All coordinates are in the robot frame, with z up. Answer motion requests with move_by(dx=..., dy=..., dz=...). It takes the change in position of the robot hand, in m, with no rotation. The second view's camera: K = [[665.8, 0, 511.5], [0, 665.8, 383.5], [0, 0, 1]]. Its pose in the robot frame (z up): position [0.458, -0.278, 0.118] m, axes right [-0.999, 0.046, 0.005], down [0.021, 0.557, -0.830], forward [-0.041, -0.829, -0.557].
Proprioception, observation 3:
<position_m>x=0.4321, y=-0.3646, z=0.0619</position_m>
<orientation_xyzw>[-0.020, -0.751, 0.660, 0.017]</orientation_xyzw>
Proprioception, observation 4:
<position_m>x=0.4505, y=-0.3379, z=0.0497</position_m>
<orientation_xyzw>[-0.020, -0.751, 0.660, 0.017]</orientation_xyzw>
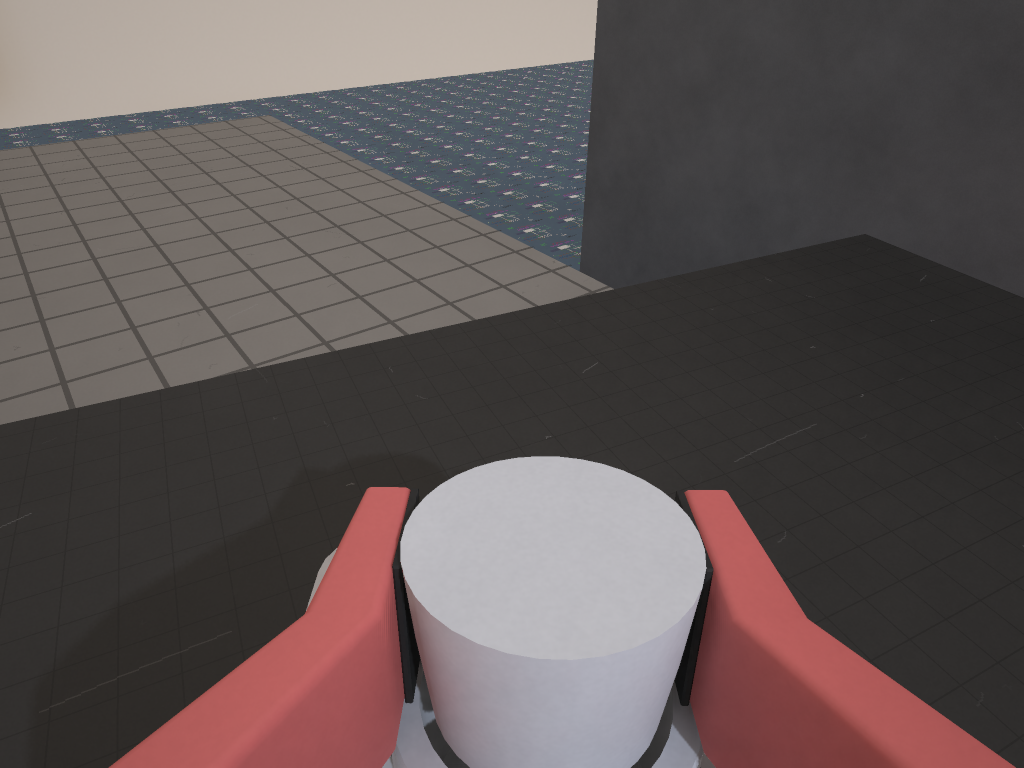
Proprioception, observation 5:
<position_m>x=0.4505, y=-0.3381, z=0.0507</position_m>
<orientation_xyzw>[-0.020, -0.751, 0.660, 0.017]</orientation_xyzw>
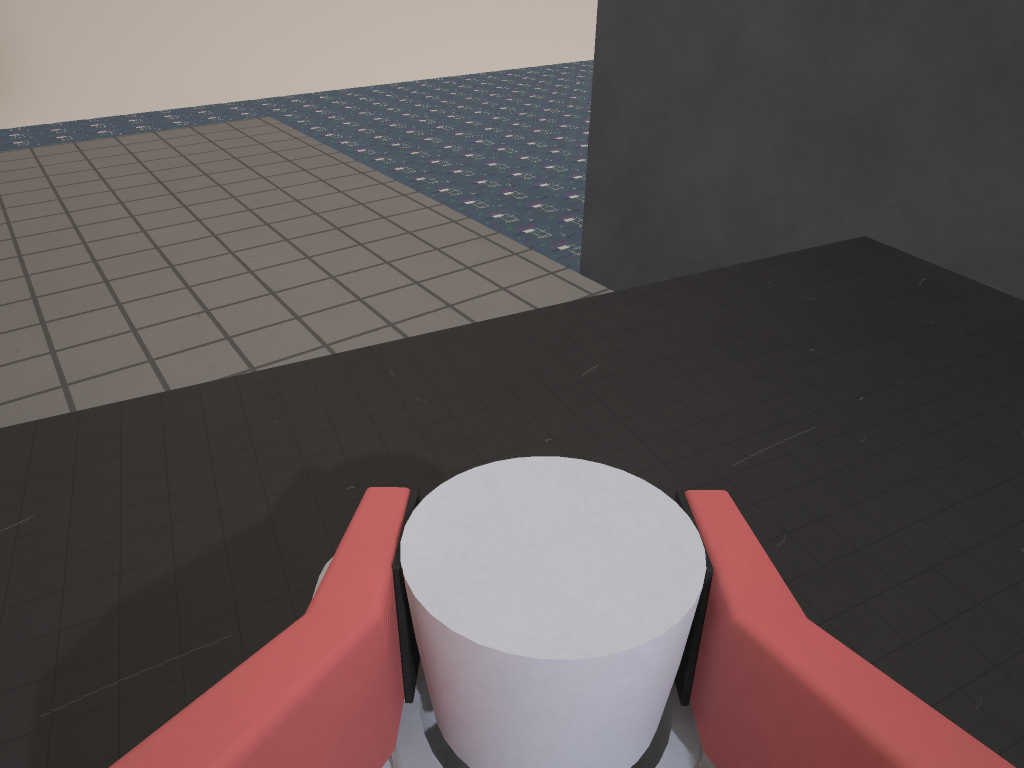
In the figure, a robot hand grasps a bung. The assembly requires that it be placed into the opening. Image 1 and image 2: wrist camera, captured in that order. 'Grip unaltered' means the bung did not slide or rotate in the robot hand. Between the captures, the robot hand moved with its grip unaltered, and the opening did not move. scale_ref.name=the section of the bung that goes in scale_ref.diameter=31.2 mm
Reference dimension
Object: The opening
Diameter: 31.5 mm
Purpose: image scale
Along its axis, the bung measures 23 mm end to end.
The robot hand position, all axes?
x=0.4505, y=-0.3381, z=0.0507
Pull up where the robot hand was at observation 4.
x=0.4505, y=-0.3379, z=0.0497
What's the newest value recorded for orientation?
[-0.020, -0.751, 0.660, 0.017]
